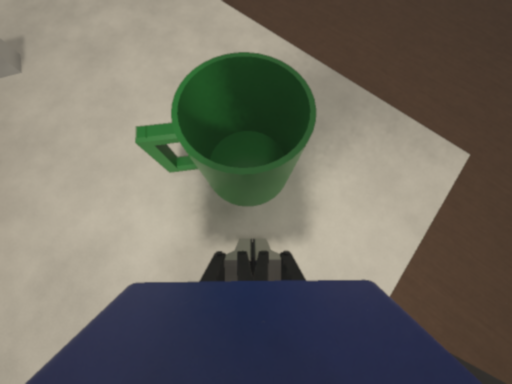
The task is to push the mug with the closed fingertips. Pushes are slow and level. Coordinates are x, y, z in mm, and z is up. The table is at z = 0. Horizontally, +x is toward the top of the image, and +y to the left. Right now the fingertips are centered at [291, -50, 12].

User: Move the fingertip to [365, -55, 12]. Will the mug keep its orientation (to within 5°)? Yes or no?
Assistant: No

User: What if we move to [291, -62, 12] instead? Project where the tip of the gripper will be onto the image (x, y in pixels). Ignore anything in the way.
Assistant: [268, 249]

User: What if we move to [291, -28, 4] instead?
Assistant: [227, 249]

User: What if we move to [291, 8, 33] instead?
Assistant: [170, 250]

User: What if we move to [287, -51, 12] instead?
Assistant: [254, 254]
